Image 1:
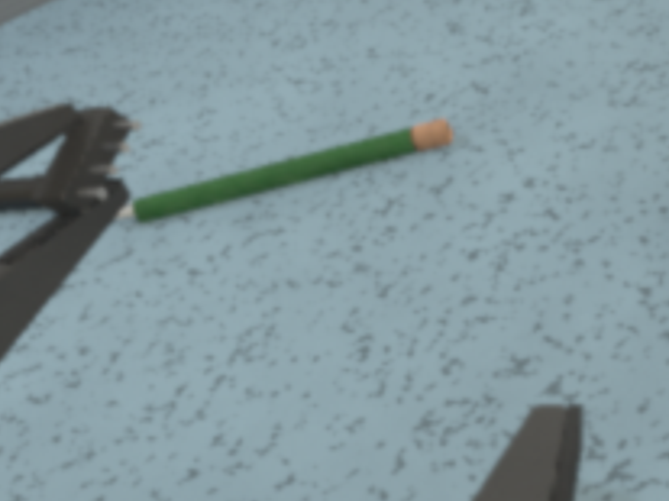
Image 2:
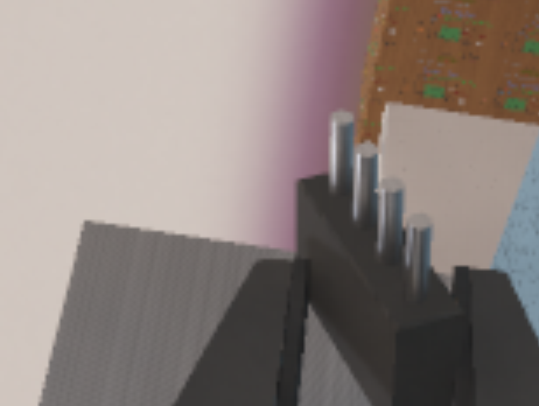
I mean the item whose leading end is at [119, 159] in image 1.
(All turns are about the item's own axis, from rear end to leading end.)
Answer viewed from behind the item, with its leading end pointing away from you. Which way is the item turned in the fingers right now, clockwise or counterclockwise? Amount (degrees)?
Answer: clockwise, 26°

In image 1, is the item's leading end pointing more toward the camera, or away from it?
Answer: toward

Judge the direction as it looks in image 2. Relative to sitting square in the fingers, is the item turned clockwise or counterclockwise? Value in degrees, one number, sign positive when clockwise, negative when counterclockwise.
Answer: -26
